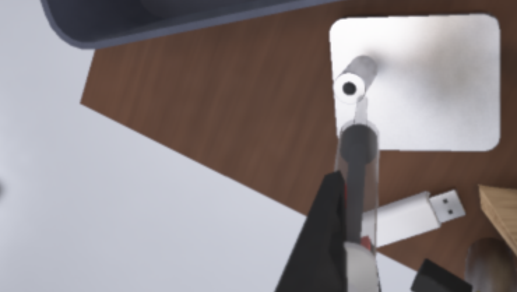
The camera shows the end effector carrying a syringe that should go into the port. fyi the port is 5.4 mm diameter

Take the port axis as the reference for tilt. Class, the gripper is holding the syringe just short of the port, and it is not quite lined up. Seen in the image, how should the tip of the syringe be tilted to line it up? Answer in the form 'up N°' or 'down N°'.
down 12°

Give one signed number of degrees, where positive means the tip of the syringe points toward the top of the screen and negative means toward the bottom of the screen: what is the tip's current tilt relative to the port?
12

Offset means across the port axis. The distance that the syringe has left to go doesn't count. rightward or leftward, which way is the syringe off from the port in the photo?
rightward

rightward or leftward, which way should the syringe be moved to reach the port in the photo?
leftward

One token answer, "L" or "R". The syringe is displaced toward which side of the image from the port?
R

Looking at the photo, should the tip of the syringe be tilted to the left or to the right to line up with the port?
To the right.

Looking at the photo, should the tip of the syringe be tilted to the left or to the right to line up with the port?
To the right.

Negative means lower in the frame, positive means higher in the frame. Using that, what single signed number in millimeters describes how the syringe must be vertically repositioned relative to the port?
+3.5 mm
